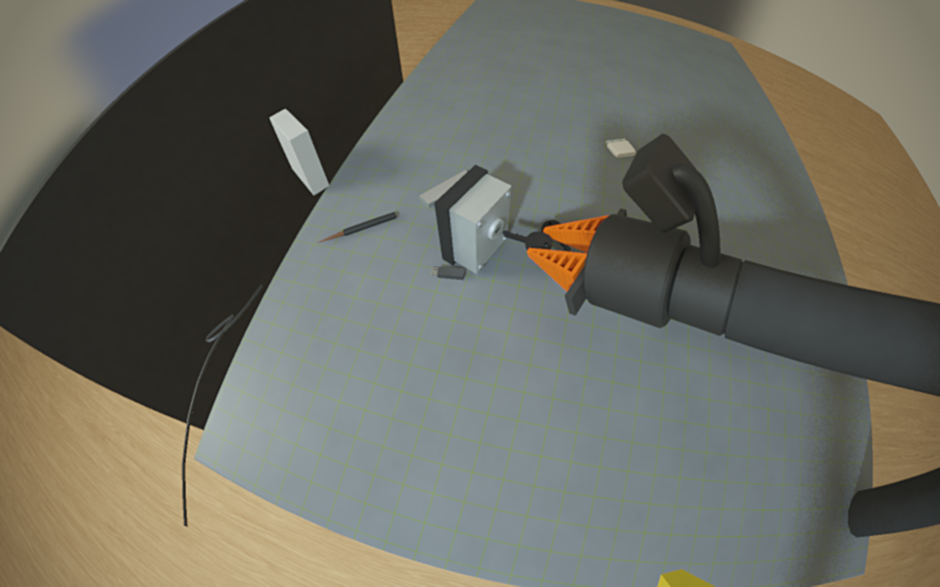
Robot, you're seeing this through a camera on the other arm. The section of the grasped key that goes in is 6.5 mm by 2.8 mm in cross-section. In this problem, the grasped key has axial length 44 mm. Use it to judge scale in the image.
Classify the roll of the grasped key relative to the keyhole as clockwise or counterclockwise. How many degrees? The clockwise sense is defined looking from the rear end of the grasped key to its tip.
Unclear from this view: probably between 6° clockwise and 57° counterclockwise. A closer look or another angle would help.
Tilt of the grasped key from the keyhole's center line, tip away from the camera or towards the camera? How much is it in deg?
1° towards
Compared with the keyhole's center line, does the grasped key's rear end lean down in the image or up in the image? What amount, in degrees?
12° up
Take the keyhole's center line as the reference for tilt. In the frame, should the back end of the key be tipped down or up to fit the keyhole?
down
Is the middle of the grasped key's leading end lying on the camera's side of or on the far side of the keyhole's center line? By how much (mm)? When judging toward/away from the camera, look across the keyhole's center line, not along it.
Unclear from this view: probably between 4.0 mm to the camera's side and 8.0 mm to the far side. I'd look again from closer, or from another side.
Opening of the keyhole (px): (497, 229)
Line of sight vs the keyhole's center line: 71°
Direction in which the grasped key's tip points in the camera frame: [-0.89, -0.32, 0.32]
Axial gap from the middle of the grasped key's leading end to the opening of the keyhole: 5.4 mm
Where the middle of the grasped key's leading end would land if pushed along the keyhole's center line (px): (497, 229)
